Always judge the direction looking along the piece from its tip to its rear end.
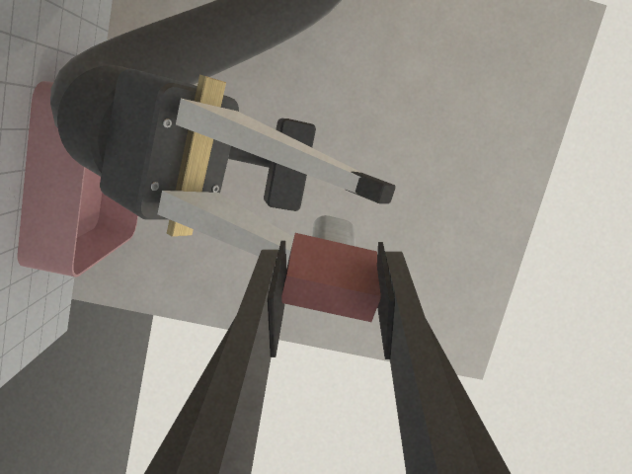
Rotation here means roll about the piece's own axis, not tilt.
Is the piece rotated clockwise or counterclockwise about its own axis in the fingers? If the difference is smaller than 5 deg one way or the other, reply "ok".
Counterclockwise
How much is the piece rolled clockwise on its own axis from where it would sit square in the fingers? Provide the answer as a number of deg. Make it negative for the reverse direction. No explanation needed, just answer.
-13
